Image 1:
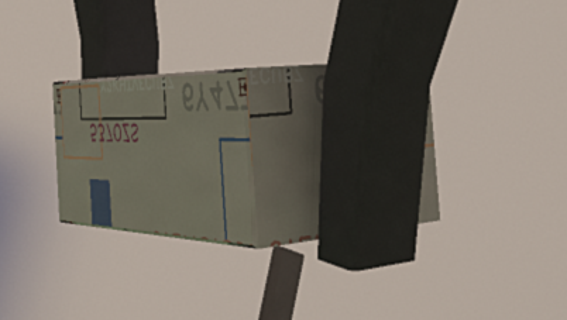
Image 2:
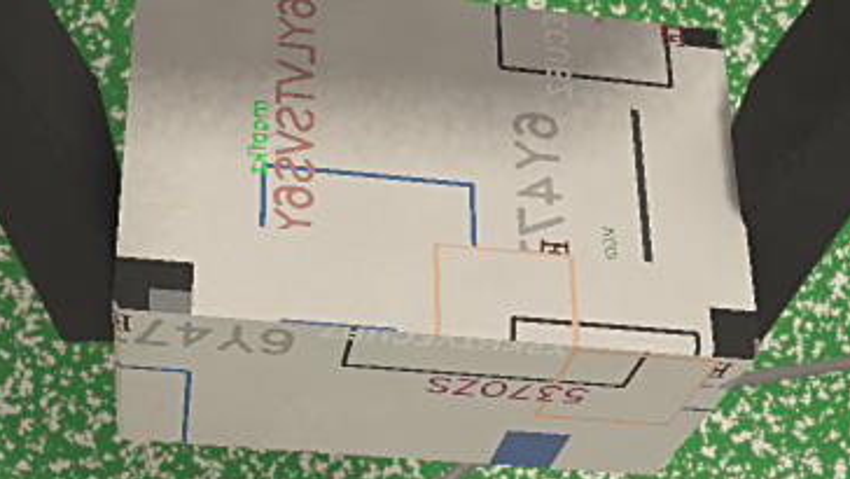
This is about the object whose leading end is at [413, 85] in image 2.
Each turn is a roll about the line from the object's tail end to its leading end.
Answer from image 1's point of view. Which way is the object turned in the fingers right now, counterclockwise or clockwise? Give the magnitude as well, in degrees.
Counterclockwise, 8°
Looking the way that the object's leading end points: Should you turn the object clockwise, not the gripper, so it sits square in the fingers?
No
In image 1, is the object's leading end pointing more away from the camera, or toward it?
Toward
